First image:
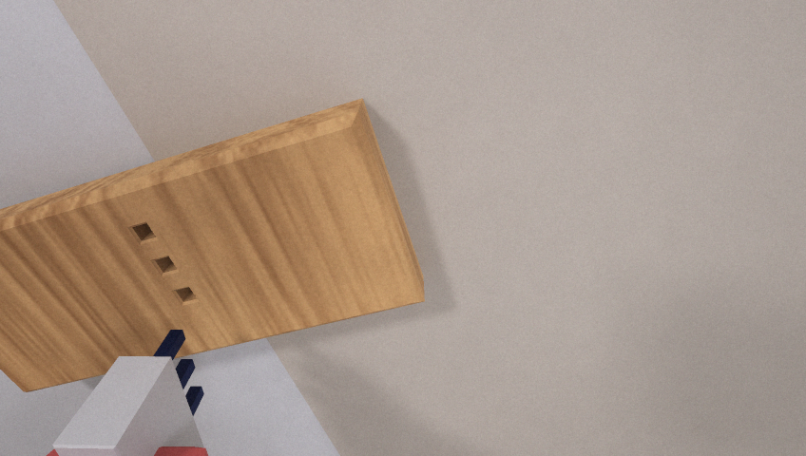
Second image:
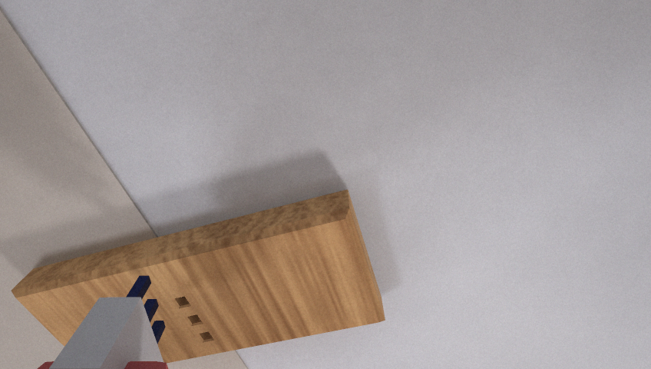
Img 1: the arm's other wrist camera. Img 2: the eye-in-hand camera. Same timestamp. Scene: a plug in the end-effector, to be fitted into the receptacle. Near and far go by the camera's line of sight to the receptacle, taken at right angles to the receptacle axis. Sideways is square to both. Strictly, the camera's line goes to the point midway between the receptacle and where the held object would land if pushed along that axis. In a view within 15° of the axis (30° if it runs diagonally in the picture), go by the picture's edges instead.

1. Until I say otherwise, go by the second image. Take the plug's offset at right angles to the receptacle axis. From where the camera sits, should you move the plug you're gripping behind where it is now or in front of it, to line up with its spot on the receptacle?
Behind

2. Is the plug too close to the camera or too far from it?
Too close

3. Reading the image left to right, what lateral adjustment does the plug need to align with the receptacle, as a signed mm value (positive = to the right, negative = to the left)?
+12 mm

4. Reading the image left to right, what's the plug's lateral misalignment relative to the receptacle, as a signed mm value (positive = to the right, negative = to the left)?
-12 mm

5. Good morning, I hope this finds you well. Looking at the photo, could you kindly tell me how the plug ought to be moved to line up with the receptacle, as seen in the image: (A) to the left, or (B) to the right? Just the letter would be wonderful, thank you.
B

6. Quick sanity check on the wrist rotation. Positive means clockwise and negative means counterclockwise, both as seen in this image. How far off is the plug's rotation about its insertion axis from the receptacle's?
16°

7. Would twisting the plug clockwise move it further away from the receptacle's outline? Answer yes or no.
Yes
